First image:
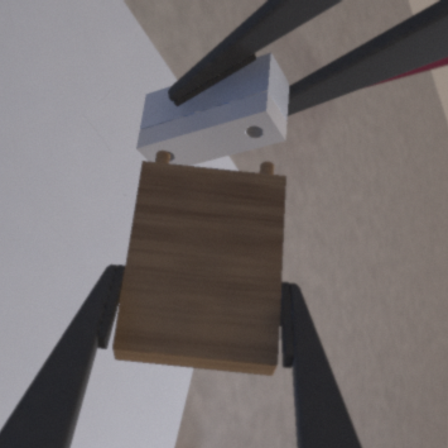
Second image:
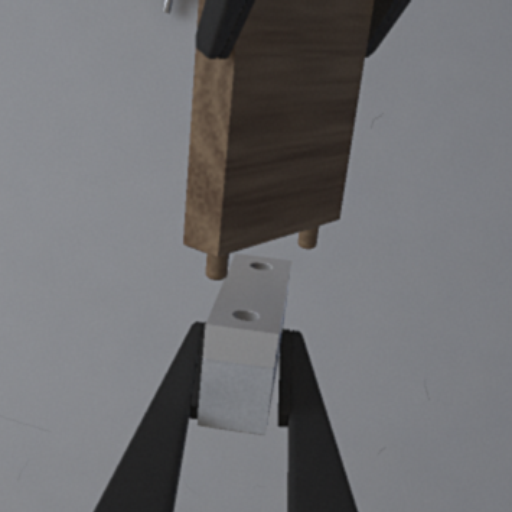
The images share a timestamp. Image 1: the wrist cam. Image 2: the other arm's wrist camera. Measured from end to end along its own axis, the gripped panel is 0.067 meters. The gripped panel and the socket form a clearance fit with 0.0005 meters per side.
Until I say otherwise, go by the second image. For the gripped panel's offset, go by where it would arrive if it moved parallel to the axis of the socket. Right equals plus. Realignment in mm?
-2 mm
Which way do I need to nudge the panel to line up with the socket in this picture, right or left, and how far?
Left, 2 mm
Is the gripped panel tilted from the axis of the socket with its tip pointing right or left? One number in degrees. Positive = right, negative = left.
0
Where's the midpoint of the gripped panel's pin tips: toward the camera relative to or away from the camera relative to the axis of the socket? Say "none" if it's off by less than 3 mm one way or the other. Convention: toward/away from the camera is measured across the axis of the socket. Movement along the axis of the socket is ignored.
Toward
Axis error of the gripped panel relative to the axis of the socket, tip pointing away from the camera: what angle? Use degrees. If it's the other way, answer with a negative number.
+1
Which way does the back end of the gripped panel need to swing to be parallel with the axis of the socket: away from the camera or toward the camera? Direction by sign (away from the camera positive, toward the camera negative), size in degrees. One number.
+1
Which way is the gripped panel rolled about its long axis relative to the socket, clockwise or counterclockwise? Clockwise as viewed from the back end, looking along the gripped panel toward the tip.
Clockwise
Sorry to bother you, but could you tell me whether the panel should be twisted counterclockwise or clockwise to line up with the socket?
Counterclockwise
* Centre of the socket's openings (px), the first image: (208, 144)
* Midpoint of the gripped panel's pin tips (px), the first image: (215, 158)
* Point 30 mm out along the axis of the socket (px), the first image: (199, 224)
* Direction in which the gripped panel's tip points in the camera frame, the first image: [0.09, -0.90, 0.43]
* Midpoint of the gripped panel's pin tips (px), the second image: (264, 261)
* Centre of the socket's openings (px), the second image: (254, 288)
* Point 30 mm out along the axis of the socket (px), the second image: (268, 155)
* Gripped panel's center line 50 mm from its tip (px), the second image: (293, 10)
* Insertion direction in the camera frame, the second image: [-0.10, 0.90, 0.42]
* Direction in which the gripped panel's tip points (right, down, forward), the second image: [-0.10, 0.90, 0.43]
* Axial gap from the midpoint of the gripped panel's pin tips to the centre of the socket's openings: 8 mm
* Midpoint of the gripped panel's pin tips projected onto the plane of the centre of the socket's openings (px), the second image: (260, 296)
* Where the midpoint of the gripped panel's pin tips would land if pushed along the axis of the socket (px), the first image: (217, 137)
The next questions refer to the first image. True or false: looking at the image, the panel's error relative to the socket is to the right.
True
